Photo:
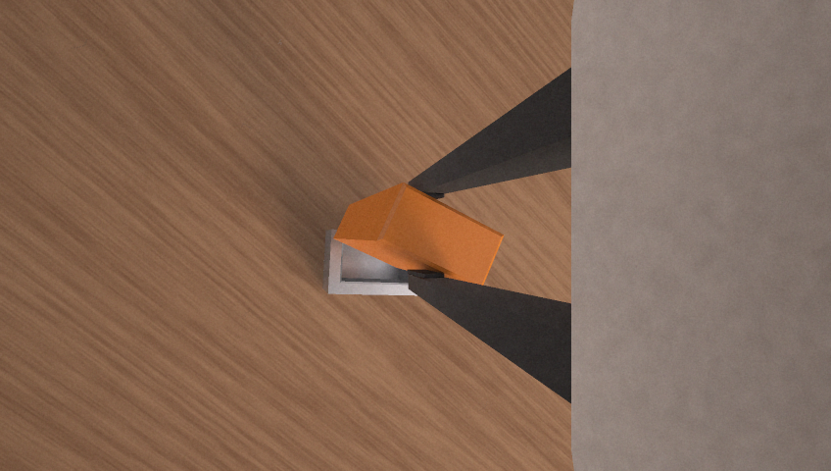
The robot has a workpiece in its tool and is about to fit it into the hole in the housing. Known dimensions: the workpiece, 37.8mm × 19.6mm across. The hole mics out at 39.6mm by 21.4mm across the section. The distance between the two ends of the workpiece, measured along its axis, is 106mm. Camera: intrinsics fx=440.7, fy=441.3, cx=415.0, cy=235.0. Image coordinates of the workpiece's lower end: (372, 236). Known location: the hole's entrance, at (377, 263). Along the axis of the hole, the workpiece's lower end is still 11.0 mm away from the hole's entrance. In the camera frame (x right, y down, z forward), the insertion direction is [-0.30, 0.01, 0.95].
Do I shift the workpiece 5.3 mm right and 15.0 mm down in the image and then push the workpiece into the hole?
No. Twist the workpiece 22° counterclockwise, as seen from its tail end. Then make that move, and push it straight in.
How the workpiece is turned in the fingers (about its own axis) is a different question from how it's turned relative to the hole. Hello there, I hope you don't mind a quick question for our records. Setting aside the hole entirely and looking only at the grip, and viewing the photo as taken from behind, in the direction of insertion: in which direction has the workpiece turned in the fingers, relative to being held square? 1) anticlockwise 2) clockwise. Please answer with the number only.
2
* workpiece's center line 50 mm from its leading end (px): (397, 237)
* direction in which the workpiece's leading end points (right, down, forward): [-0.30, 0.00, 0.95]
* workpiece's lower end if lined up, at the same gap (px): (382, 264)
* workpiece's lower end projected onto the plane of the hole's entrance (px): (368, 236)
